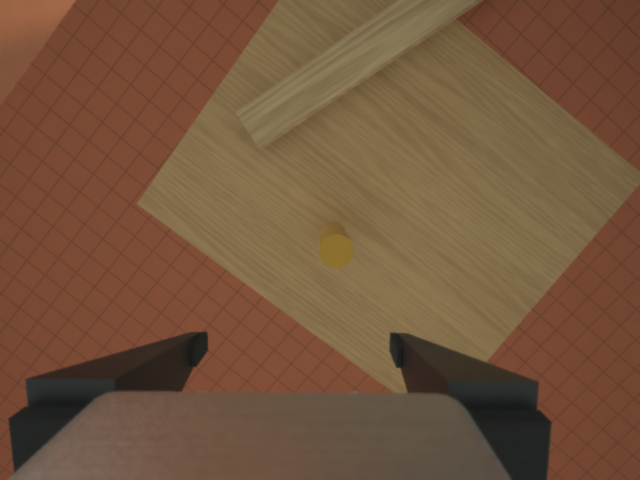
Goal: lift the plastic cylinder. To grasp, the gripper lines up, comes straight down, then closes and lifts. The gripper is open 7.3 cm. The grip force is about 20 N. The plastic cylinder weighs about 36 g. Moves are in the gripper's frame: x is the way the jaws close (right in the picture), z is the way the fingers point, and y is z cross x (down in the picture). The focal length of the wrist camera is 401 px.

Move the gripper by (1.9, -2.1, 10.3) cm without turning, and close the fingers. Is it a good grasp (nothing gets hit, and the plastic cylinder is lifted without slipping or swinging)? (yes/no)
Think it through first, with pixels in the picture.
Open fingertips: (282, 250) and (394, 250)
Their height above the table: 10.0 cm
Way in: clear.
The fingers overlap it by 0.3 cm from their tips.
Width at the pads: 2.1 cm
Once gripped, the pads press on it head-on.
Weight: about 36 g
Center of mass: (334, 241), 0.1 cm horizontally from the middle of where it's gripped
The pads can hold that.
Answer: yes

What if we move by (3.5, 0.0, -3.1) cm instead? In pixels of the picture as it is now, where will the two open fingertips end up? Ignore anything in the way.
(288, 378) and (513, 379)

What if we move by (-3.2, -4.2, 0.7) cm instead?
(131, 235) and (310, 235)

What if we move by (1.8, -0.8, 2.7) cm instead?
(263, 303) and (419, 304)

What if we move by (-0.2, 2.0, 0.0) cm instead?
(205, 387) and (383, 388)

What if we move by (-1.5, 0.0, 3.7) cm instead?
(199, 312) and (346, 312)

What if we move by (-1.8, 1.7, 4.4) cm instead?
(200, 340) and (340, 340)

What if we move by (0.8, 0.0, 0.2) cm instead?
(229, 339) and (408, 339)

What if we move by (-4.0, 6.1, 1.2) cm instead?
(134, 459) and (294, 460)
